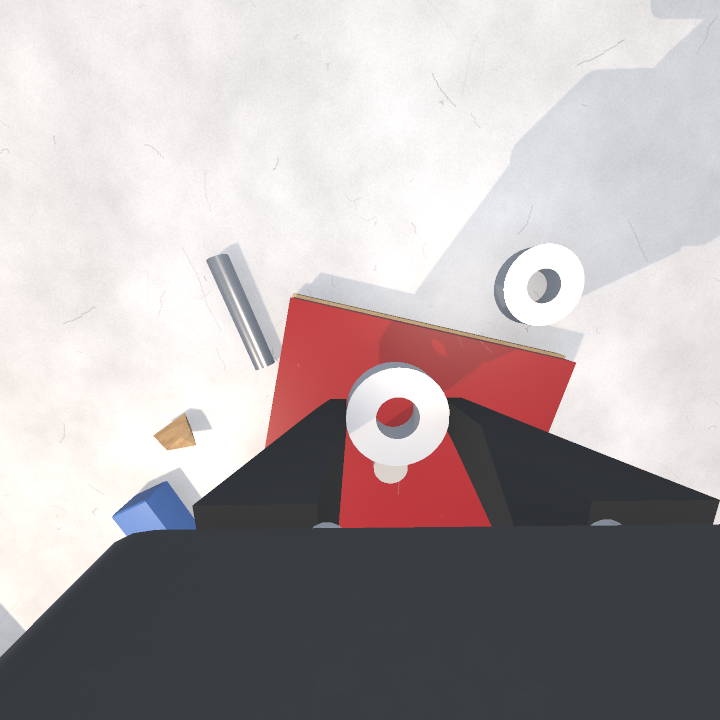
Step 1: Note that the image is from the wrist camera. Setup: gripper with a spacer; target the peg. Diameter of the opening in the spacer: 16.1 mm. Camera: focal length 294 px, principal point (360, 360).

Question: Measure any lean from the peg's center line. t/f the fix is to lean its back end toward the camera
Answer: false

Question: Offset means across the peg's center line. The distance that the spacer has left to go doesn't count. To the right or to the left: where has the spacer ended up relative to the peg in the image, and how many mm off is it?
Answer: To the right, 6.3 mm

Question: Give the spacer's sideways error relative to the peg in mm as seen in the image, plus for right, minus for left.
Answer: +6.3 mm

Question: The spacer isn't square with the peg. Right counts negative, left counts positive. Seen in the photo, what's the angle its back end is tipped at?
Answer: -2.3°

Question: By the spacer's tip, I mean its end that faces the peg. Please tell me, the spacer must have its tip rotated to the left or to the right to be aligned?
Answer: To the right.

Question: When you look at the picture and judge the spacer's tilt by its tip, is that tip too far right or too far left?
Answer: The tip is too far left.

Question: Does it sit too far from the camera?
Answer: No.

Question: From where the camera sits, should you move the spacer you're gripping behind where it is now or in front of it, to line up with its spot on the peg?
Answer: Behind
